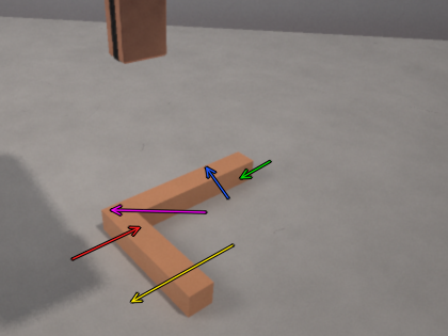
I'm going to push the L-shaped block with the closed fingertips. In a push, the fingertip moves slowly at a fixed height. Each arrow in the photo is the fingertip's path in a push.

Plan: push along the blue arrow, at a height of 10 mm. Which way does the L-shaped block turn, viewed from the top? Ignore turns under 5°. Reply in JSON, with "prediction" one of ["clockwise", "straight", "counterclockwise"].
{"prediction": "counterclockwise"}
